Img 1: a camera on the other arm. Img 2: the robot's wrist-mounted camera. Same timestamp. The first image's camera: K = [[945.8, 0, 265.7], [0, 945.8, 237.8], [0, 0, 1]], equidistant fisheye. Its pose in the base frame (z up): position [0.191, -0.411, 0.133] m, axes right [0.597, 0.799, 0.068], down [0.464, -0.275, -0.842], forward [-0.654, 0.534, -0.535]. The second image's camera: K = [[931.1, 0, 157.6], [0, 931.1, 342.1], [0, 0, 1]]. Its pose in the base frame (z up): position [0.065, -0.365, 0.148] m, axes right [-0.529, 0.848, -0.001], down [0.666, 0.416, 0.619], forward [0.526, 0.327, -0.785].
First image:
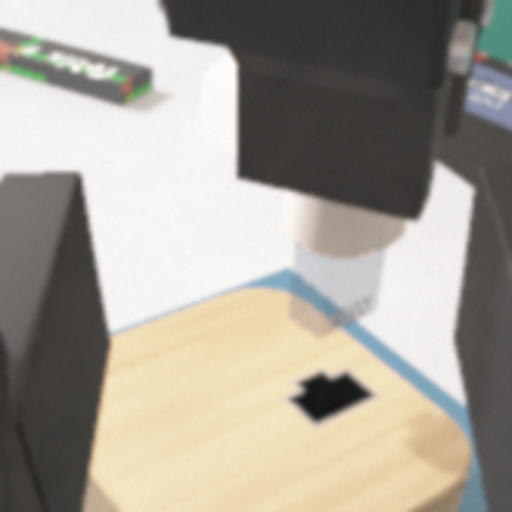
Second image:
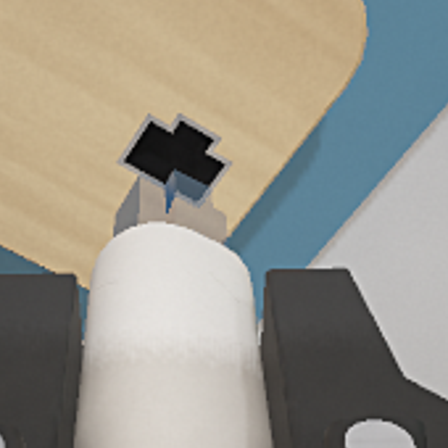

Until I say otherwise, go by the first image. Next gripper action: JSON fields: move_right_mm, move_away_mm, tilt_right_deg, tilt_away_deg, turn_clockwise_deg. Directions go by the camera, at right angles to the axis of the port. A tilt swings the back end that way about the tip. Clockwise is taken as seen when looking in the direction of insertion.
{"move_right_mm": 1.7, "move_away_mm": 0.4, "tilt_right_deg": 0, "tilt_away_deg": 0, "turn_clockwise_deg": 3}
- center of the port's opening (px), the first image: (331, 397)
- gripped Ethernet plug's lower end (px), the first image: (332, 315)
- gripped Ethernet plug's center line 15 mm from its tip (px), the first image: (344, 227)
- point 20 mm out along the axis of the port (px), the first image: (347, 293)
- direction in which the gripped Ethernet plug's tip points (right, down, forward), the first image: [-0.07, 0.84, 0.54]
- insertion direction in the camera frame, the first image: [-0.07, 0.84, 0.54]
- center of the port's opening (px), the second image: (174, 162)
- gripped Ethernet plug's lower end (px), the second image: (170, 213)
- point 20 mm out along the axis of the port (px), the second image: (176, 242)
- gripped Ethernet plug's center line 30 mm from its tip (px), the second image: (172, 374)
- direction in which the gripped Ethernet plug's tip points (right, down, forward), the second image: [0.00, -0.62, 0.79]
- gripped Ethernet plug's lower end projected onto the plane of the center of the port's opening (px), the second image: (169, 152)
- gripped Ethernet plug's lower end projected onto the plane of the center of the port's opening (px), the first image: (321, 397)
